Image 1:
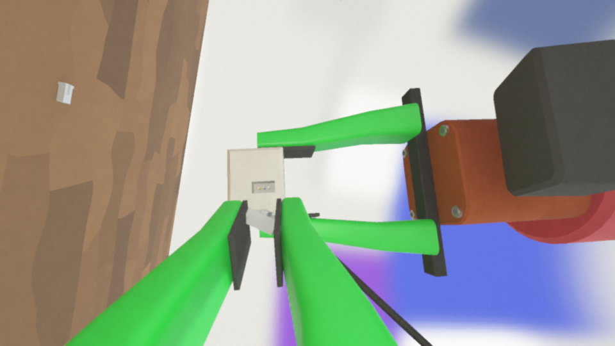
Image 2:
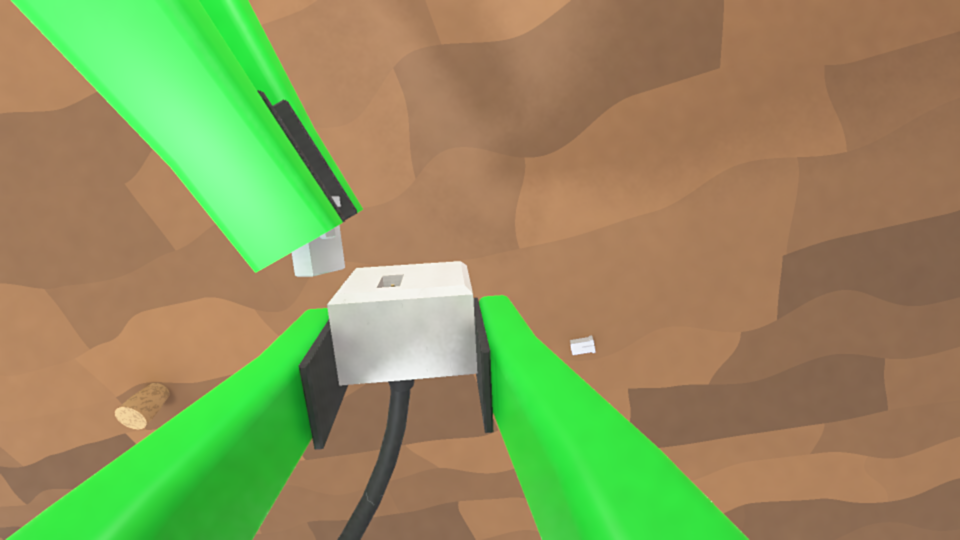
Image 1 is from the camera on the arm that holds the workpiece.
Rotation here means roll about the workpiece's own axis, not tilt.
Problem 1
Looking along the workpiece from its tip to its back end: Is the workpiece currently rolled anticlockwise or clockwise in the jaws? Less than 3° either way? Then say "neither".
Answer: anticlockwise
